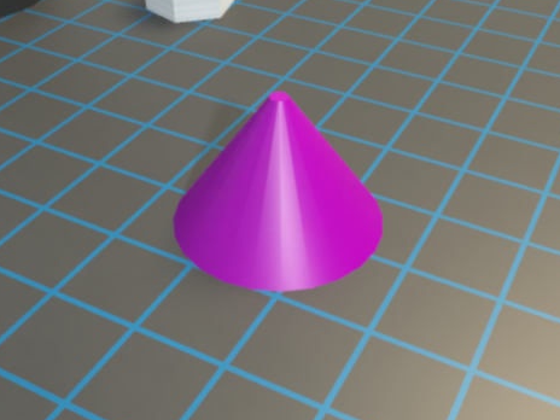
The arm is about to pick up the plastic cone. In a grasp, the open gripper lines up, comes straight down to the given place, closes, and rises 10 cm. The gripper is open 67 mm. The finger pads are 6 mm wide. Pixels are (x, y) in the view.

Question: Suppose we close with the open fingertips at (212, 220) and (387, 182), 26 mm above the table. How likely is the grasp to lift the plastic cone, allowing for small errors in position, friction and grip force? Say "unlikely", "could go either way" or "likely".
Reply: unlikely
